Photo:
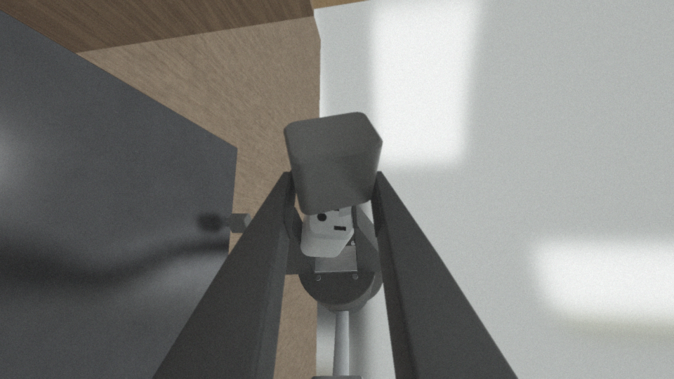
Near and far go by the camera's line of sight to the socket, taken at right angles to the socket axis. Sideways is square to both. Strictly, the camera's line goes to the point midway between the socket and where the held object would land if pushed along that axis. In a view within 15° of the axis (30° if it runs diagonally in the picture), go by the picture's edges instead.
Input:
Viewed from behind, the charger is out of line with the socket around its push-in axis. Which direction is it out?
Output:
Counterclockwise
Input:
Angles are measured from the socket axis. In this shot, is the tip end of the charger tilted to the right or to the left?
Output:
It's tilted to the right.
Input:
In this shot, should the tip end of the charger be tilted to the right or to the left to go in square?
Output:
It should be tilted to the left.
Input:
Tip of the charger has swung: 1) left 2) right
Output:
2
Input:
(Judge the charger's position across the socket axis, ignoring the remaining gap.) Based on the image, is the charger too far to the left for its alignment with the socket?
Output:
Yes
